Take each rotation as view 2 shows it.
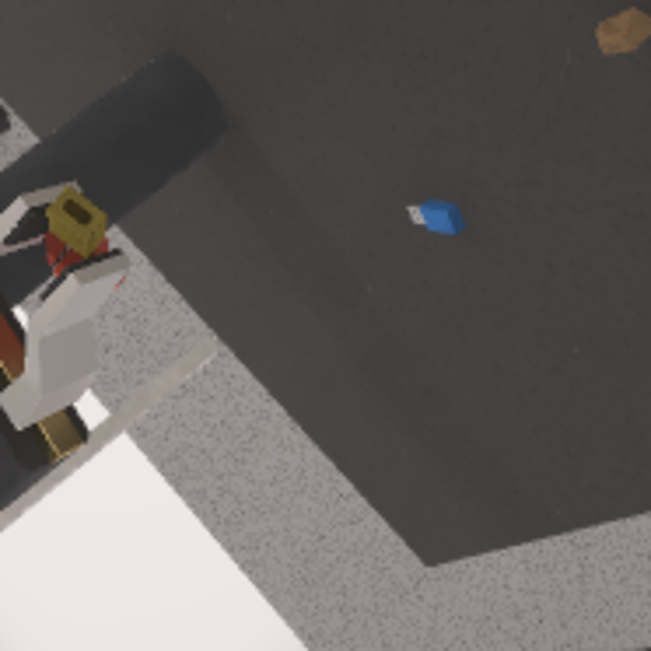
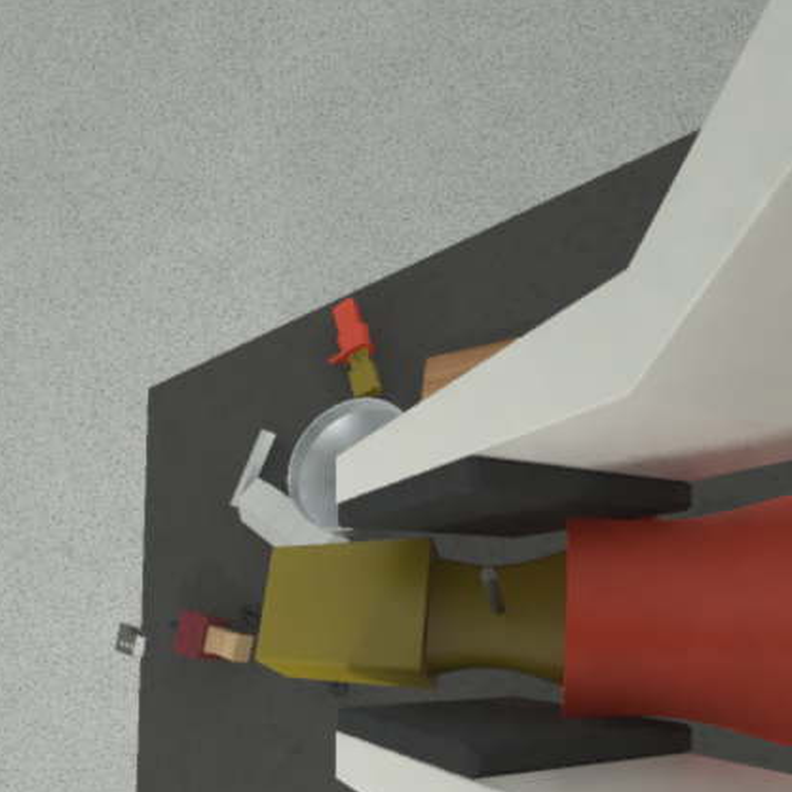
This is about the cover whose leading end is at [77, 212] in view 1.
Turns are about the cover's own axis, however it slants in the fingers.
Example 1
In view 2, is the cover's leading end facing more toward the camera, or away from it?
away

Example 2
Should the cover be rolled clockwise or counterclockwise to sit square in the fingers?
counterclockwise

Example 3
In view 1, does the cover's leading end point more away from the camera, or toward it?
toward
